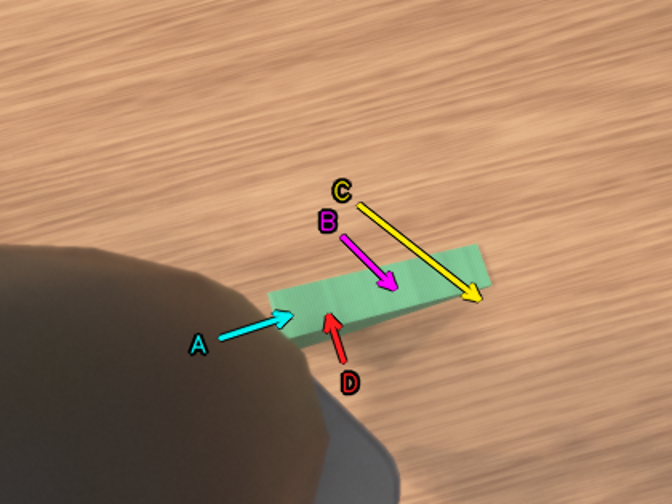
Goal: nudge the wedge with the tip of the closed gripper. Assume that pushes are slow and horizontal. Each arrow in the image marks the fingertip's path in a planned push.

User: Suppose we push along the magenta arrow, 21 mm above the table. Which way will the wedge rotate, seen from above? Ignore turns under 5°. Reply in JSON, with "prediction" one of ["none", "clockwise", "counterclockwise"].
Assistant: {"prediction": "clockwise"}
